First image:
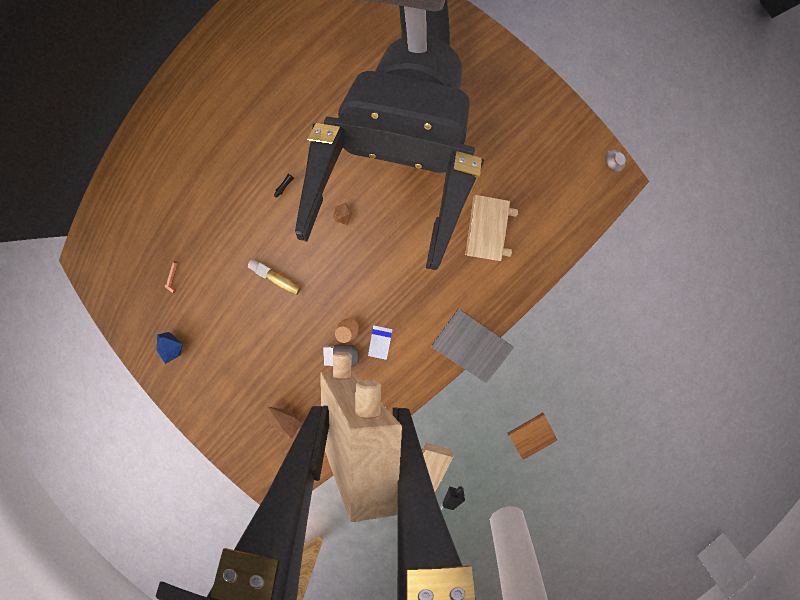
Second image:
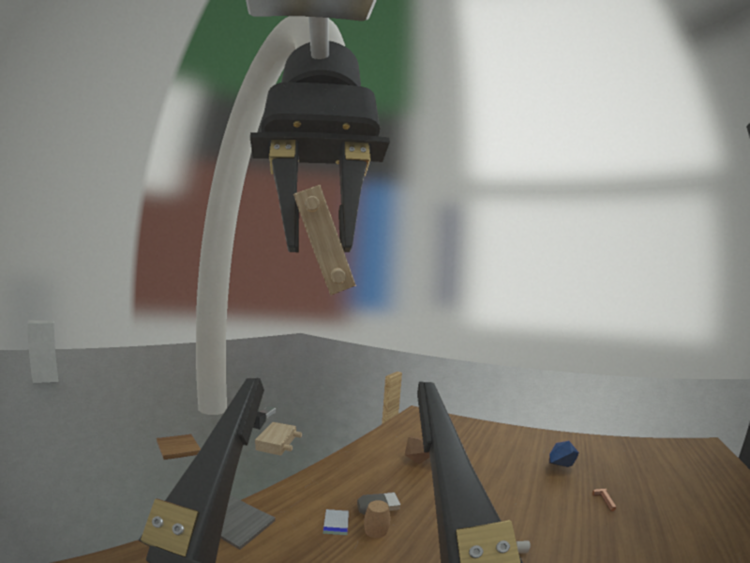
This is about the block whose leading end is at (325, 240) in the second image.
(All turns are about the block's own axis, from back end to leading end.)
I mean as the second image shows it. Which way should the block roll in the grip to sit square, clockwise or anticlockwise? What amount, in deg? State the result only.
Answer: Clockwise, 21°

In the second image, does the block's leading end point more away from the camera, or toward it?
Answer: Toward

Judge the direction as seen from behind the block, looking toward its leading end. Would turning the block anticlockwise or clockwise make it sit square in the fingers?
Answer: Anticlockwise

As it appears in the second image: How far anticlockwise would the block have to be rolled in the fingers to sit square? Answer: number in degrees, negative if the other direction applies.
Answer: -21
